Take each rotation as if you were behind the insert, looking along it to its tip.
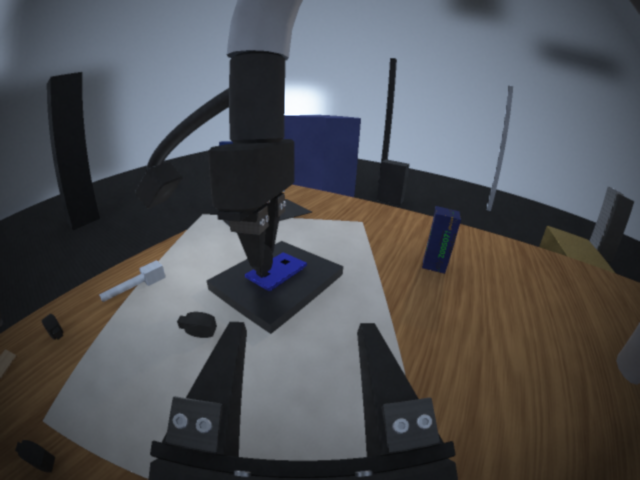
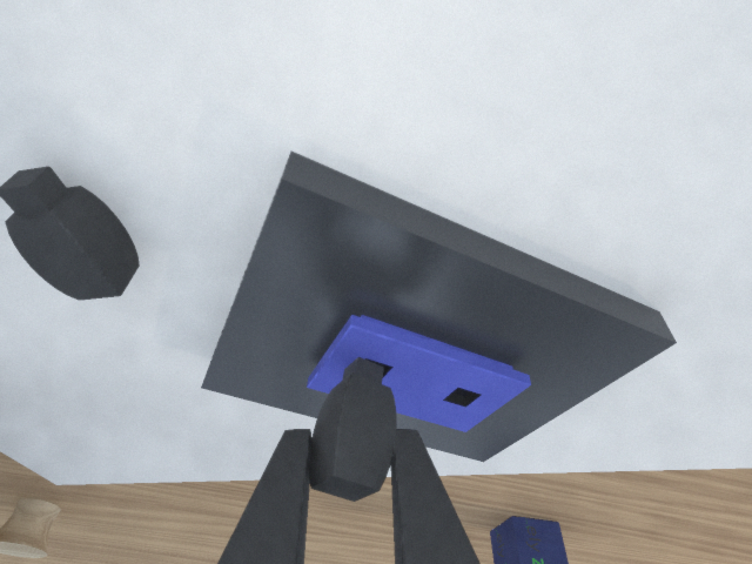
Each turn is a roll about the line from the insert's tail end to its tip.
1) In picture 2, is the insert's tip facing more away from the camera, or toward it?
away

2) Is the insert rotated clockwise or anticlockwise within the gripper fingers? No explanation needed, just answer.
clockwise
